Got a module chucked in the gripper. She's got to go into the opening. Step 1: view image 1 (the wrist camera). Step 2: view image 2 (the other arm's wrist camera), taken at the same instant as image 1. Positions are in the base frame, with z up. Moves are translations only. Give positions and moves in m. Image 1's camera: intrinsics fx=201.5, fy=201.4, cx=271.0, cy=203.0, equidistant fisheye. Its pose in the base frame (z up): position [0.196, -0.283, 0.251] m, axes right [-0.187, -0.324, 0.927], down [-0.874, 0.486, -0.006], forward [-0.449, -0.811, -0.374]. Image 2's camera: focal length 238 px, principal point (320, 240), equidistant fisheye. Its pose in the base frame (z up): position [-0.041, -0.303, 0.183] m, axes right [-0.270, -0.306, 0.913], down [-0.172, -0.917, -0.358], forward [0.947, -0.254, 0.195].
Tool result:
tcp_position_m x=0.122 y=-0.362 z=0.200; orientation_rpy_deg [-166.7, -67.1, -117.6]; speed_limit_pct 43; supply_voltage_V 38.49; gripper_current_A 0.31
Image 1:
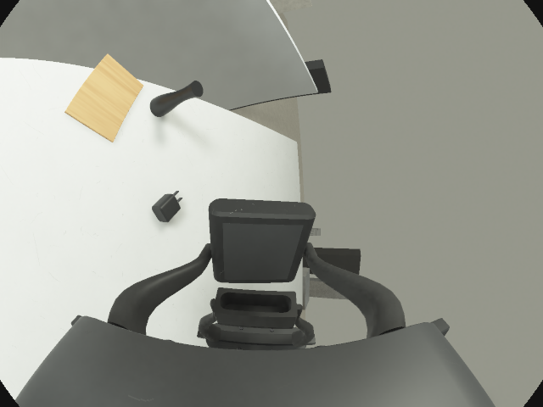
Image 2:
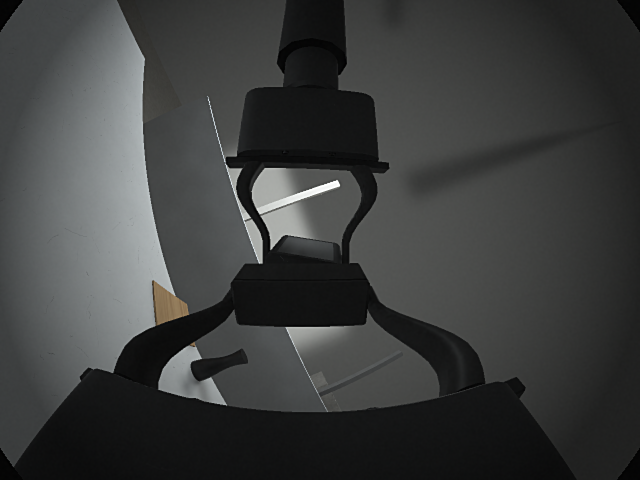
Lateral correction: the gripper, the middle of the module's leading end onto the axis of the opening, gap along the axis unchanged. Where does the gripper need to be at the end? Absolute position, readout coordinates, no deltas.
x=0.122 y=-0.359 z=0.201
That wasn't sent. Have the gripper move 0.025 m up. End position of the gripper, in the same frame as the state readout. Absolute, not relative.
x=0.122 y=-0.362 z=0.225
